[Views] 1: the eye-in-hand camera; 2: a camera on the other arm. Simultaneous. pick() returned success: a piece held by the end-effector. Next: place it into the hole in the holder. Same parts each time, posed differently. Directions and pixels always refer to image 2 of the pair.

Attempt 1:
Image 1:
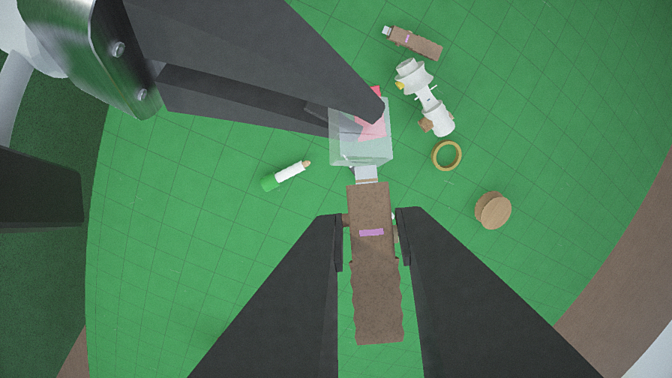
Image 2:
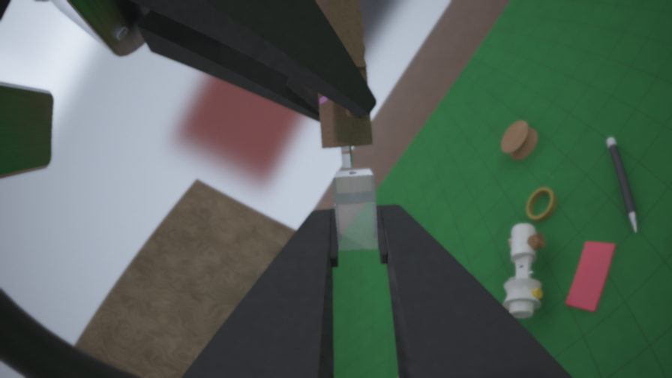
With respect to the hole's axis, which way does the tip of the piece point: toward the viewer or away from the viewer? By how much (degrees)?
toward, 3 deg

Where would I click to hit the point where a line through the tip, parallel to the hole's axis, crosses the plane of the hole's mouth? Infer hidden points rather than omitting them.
(348, 172)

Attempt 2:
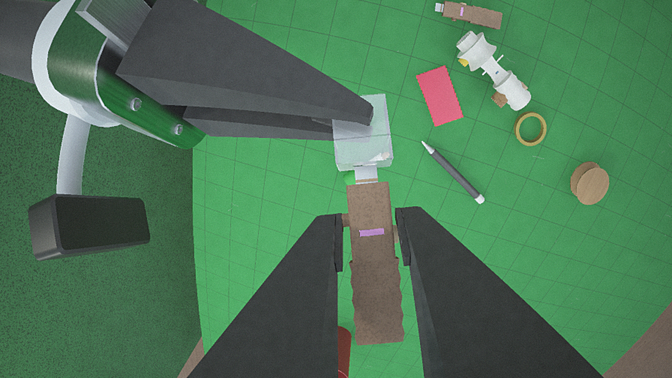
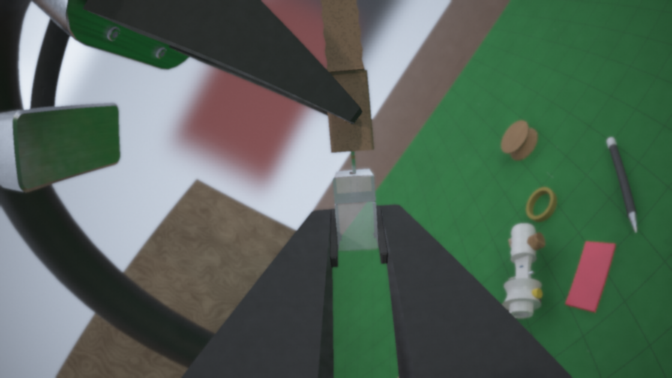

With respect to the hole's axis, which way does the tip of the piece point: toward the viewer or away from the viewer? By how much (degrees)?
0 deg

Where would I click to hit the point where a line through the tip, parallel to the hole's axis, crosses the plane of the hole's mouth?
(354, 172)

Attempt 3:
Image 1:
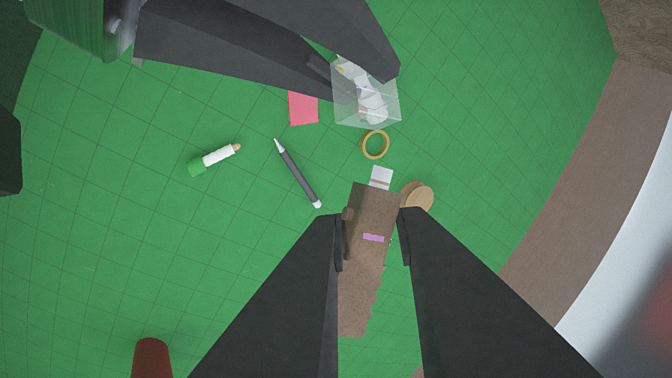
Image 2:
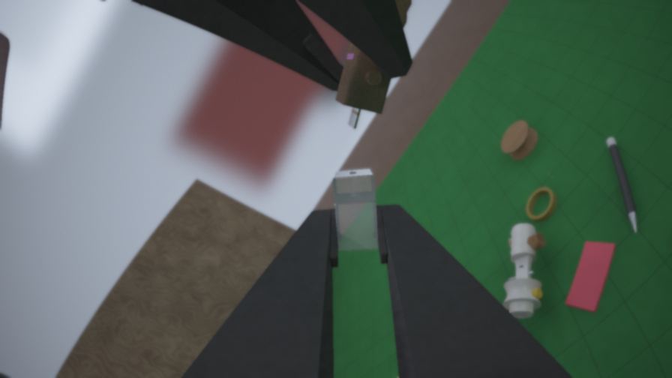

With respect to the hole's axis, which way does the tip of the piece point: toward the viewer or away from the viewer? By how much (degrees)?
away, 10 deg

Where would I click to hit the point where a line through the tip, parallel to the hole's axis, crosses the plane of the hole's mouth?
(355, 171)
